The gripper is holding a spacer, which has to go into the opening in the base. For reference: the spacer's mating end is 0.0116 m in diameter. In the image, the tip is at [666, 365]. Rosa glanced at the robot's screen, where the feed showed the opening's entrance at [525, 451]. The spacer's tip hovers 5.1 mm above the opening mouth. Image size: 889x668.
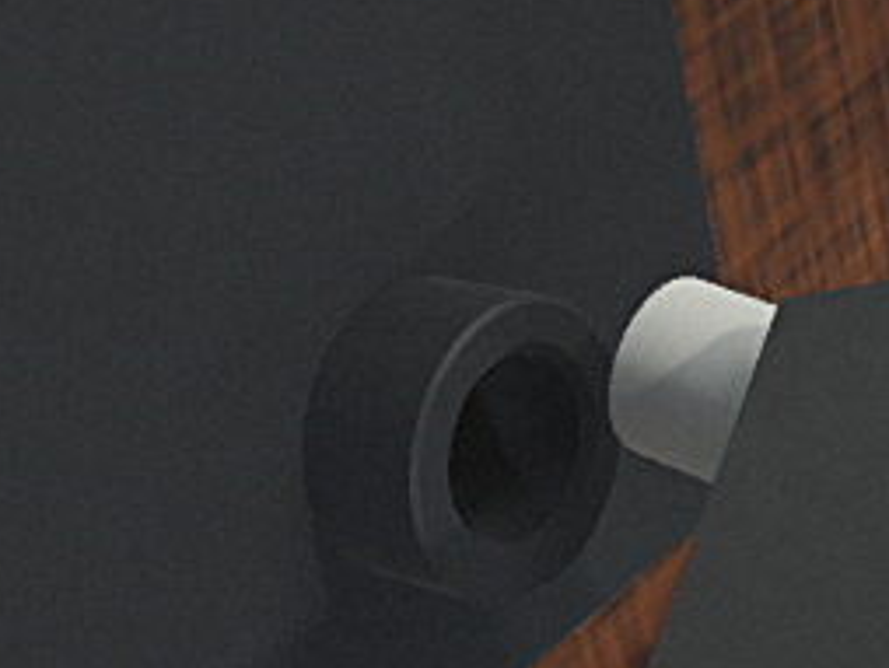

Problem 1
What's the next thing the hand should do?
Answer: Tilt the spacer's back end 9° up in the image and 5° towards the camera, pivoting on its tip. Shift the spacer 7.2 mm down in the image and 5.8 mm towards the camera. Then slide it straight in.
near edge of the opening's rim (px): [460, 439]
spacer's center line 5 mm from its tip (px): [730, 389]
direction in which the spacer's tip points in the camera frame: [-0.74, -0.29, 0.61]
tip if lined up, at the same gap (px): [586, 466]
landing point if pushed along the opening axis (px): [604, 353]
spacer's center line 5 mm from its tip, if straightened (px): [730, 377]
